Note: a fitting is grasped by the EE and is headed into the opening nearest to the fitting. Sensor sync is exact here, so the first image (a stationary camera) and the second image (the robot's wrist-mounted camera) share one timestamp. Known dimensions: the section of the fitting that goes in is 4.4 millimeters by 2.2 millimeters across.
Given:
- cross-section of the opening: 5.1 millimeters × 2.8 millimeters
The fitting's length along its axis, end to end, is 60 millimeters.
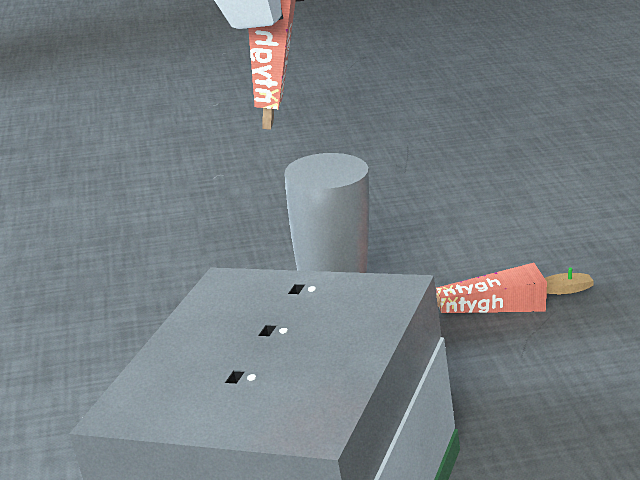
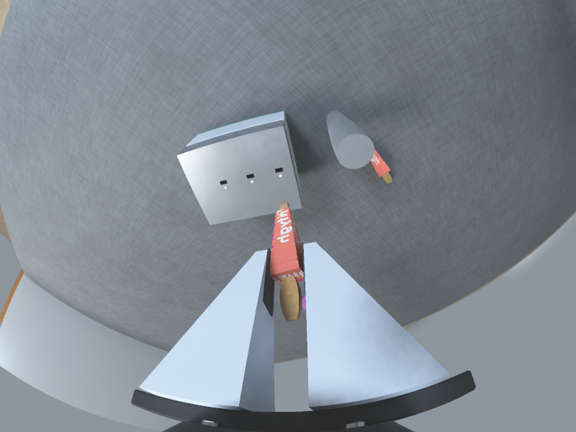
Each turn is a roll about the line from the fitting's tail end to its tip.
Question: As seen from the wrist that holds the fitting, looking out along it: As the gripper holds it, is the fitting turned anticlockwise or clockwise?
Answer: anticlockwise
